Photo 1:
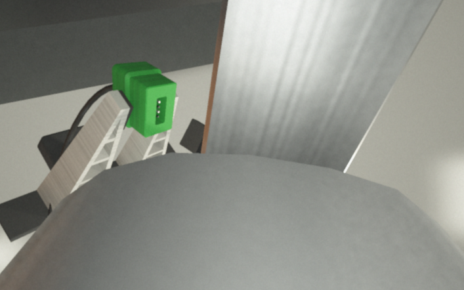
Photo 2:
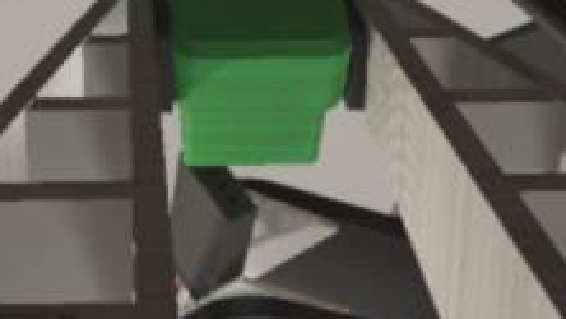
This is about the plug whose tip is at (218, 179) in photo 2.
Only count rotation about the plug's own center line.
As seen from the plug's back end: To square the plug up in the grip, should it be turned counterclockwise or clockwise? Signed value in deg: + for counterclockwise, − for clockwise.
30
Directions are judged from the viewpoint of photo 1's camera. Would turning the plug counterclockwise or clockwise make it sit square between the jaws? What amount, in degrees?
counterclockwise, 30°
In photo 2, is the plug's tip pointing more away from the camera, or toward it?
toward
